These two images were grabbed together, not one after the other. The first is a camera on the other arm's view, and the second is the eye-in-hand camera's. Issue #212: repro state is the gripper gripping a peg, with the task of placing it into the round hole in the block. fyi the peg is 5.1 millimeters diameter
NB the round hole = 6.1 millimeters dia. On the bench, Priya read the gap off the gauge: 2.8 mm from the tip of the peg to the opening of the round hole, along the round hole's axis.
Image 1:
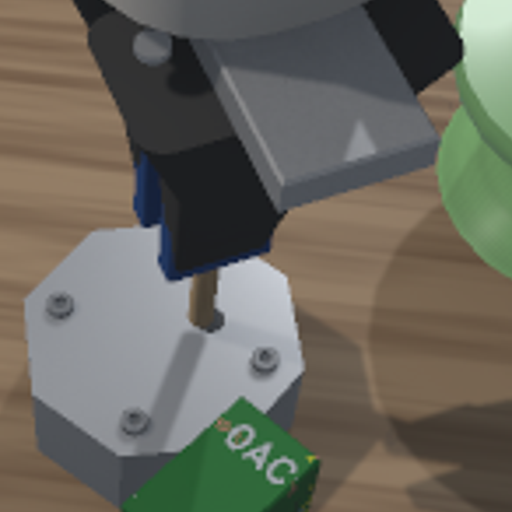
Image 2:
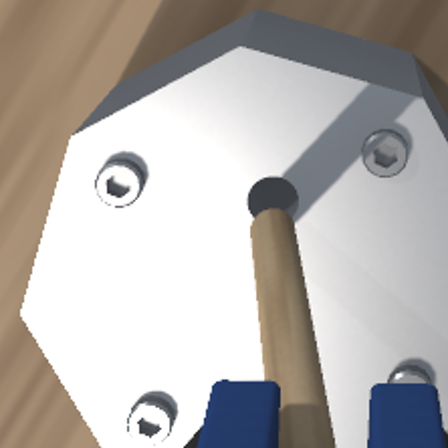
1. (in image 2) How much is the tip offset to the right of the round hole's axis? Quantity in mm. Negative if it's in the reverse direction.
0.6
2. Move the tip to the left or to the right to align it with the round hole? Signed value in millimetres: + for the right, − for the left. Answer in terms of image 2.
-0.6
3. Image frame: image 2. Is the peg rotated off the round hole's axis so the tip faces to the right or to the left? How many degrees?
left, 9 degrees
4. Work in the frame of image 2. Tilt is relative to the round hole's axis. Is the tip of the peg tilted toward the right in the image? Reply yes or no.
no
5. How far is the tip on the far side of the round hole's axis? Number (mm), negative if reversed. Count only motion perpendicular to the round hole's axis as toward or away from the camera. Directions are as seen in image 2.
2.2
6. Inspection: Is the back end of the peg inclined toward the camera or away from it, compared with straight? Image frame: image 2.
The back end is inclined 3° away from the camera.
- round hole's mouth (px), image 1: [210, 319]
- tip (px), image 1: [200, 316]
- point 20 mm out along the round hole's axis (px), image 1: [216, 261]
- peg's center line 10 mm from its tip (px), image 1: [203, 294]
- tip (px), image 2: [272, 229]
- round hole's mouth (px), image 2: [273, 201]
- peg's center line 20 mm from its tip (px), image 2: [286, 326]
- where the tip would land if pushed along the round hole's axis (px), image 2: [274, 219]
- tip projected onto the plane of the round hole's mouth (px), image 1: [200, 324]
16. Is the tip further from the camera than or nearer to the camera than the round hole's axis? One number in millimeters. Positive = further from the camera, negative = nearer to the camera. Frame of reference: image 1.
-1.2
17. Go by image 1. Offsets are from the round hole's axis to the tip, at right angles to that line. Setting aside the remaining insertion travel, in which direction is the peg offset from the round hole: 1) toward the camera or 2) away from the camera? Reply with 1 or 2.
1
